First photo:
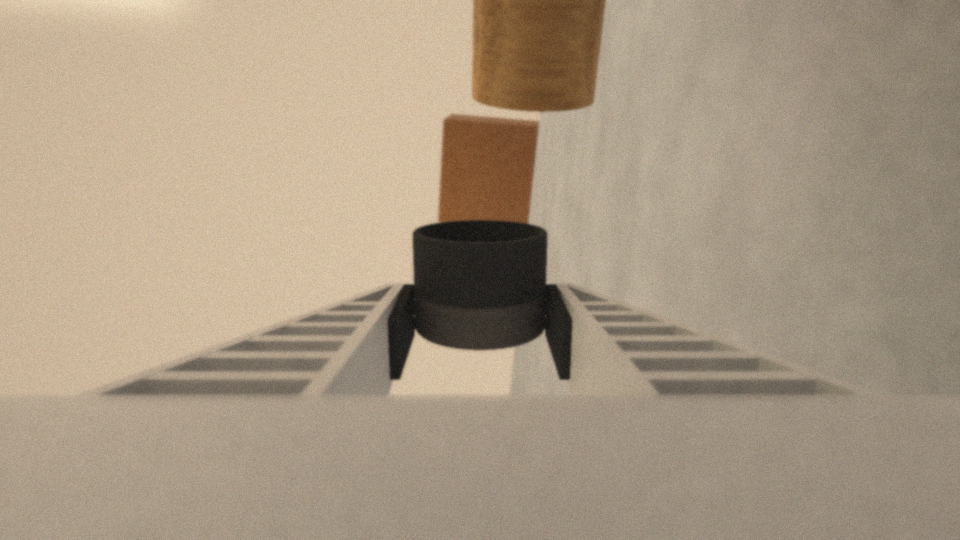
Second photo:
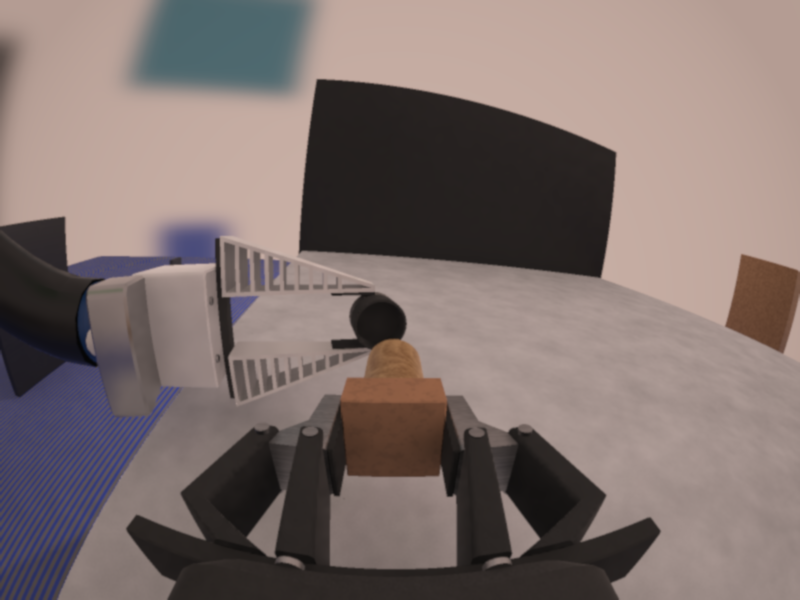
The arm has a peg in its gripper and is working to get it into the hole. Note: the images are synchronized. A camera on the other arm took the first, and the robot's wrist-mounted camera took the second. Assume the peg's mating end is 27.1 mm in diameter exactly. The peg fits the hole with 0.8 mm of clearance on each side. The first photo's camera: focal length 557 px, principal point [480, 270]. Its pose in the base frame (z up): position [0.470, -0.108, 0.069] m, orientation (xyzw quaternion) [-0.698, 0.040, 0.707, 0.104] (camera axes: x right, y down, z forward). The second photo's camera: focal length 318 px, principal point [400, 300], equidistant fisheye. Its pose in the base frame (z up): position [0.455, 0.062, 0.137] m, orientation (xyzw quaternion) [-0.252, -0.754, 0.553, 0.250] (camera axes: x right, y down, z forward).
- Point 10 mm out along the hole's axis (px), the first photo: [479, 187]
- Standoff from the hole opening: 30 mm
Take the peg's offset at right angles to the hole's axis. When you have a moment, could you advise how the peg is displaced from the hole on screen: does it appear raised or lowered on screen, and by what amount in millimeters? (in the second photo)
Lowered, 12 mm
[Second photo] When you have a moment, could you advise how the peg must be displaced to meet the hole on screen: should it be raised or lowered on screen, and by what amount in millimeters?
Raised, 12 mm
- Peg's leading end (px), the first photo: [532, 97]
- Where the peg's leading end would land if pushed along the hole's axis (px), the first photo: [529, 230]
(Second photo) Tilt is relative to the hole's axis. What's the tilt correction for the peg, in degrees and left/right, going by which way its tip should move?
15° left
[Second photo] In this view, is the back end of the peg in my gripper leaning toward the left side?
Yes
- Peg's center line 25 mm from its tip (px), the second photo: [393, 387]
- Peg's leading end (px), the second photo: [393, 364]
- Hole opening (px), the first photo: [479, 230]
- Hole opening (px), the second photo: [380, 325]
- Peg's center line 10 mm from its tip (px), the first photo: [535, 49]
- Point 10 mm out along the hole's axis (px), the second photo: [384, 330]
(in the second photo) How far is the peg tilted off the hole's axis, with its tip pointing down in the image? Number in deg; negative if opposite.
-1
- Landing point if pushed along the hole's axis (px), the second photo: [381, 344]
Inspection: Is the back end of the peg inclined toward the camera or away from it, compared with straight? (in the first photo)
The back end is inclined 15° toward the camera.
